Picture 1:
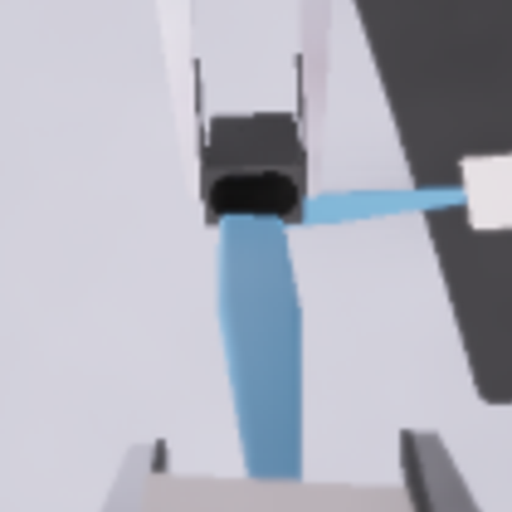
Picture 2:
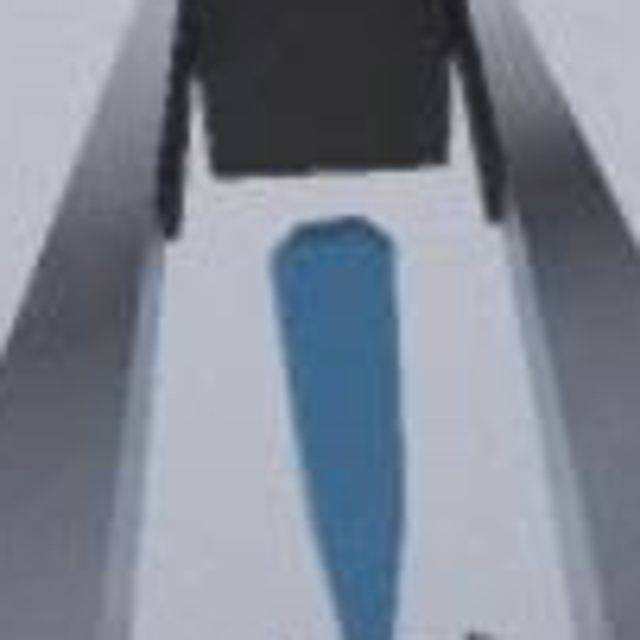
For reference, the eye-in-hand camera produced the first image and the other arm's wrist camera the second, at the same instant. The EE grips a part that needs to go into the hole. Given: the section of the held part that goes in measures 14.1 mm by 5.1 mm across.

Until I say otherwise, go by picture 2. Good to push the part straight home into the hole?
No. Tilt the part's back end 3 degrees away from the camera, pivoting on its leading end. Twist it 7 degrees counterclockwise, as seen from its back end. Then push it straight in.
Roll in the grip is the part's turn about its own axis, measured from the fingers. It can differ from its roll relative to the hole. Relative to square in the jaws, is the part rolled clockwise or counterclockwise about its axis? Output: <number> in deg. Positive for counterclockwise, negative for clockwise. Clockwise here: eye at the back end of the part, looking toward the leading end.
-7
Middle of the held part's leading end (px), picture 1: [251, 222]
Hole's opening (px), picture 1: [253, 196]
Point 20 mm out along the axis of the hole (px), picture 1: [253, 223]
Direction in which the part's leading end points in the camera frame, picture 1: [-0.01, -0.33, 0.95]
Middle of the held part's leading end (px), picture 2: [328, 229]
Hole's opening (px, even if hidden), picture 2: [327, 120]
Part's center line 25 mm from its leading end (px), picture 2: [342, 364]
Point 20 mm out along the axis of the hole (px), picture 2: [333, 244]
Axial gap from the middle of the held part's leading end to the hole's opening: 17.9 mm
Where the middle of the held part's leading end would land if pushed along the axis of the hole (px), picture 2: [323, 118]
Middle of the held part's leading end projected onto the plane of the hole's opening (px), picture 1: [251, 198]
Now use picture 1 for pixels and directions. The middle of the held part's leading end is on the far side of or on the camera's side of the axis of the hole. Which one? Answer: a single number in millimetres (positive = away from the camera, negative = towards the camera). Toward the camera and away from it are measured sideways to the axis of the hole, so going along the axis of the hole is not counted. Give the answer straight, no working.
0.5
